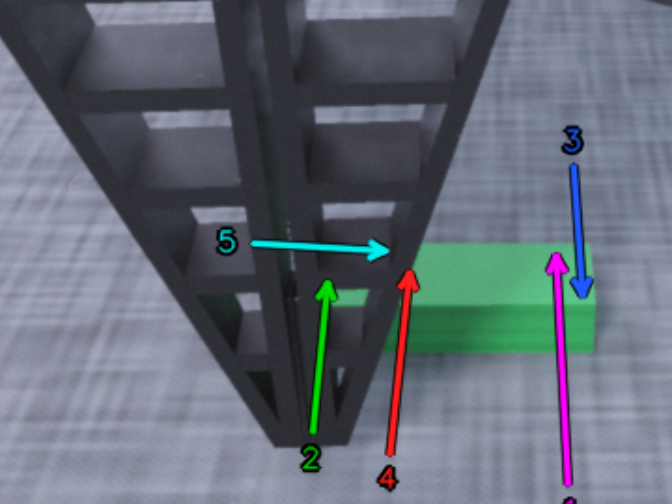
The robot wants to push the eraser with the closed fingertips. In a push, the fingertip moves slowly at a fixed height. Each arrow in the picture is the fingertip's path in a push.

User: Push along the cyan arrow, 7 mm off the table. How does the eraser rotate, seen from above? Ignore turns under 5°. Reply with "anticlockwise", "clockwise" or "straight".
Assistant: straight
